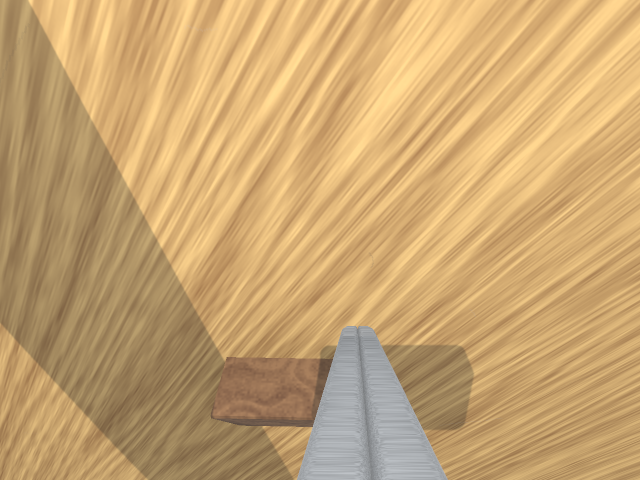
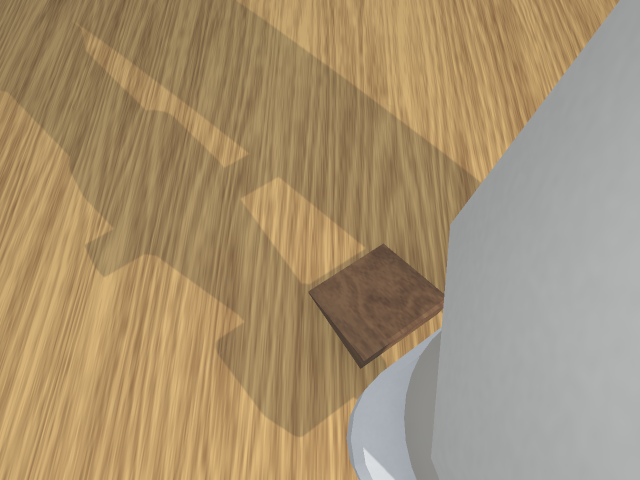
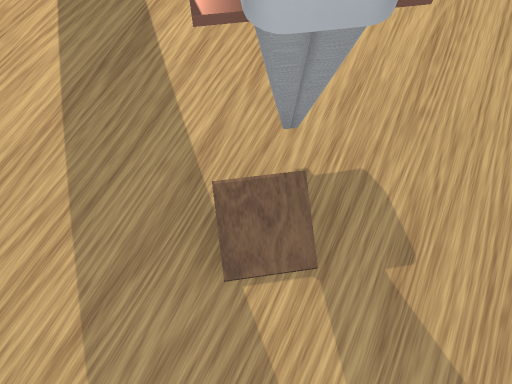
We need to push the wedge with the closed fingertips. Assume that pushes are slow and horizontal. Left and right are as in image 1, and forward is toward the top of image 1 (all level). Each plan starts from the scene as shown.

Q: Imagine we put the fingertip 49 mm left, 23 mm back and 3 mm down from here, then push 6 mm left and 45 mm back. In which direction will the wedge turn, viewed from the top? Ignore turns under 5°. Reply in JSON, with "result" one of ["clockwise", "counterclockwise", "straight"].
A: {"result": "counterclockwise"}

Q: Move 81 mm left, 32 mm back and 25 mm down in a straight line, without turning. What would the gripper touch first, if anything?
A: The table

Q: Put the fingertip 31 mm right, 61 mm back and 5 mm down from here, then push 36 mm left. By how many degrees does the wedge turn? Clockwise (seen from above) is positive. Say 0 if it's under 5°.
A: 0

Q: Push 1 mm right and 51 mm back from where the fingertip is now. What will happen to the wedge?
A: It slides, and turns clockwise by about 15° (seen from above).

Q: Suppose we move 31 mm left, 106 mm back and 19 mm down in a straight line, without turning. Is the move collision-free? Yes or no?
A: No

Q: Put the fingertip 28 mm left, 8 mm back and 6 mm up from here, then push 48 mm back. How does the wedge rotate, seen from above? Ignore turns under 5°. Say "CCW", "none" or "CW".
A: none

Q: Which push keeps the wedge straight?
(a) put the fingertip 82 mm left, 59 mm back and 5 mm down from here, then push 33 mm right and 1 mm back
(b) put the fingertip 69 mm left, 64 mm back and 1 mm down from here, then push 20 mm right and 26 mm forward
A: (a)

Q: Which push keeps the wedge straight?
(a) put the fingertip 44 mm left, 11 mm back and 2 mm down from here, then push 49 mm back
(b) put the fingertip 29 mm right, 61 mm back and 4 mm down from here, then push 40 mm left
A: (b)

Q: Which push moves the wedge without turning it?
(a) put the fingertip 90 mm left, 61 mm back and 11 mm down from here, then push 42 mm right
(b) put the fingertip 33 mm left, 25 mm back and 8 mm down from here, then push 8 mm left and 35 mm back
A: (a)
